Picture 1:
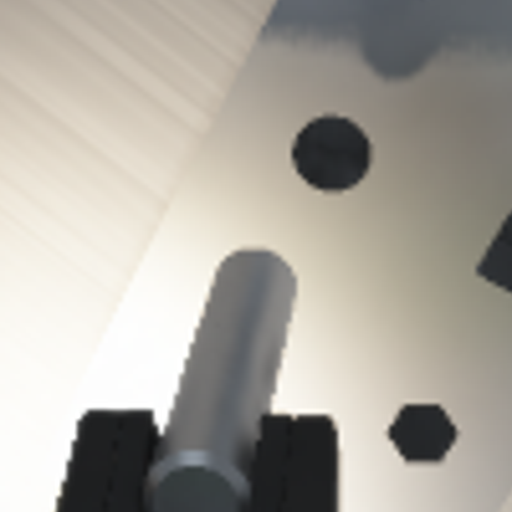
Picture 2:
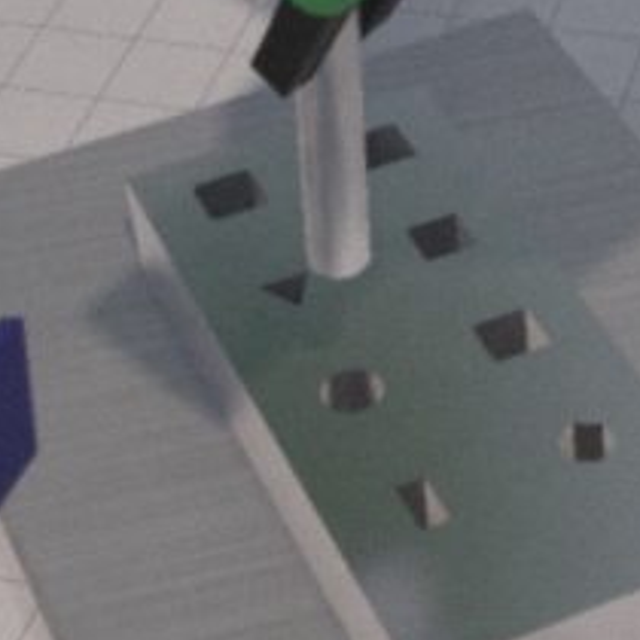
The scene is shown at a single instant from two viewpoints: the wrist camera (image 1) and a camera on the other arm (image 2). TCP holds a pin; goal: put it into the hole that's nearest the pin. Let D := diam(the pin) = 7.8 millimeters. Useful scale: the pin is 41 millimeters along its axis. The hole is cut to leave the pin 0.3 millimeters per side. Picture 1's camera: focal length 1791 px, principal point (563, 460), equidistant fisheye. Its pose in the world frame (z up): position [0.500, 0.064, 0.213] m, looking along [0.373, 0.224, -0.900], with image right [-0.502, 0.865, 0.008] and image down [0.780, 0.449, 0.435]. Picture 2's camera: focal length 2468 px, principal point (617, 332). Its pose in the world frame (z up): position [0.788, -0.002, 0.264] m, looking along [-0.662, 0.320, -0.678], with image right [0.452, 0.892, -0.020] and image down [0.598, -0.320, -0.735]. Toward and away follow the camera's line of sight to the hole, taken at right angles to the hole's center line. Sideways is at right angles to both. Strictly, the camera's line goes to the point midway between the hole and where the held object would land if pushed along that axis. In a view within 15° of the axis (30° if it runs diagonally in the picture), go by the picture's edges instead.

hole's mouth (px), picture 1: (331, 154)
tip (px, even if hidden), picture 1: (255, 283)
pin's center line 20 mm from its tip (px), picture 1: (230, 376)
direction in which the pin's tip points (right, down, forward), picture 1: [-0.05, -0.46, 0.88]
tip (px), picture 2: (338, 262)
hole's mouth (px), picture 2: (352, 390)
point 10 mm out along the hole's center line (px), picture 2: (345, 336)
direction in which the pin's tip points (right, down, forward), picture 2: [-0.03, 0.75, 0.66]
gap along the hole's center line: 27.9 mm
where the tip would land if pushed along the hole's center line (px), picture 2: (359, 420)
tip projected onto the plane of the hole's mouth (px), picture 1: (295, 193)

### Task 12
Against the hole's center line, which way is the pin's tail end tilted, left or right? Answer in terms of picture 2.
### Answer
right

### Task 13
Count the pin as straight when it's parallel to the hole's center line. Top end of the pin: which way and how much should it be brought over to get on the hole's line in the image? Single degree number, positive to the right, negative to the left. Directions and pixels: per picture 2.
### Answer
-3°

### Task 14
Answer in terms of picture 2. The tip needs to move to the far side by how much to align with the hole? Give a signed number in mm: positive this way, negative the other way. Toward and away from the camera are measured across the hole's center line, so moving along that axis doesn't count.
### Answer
5.8

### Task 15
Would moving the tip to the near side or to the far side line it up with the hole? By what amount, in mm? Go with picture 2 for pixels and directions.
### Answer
5.8 mm to the far side
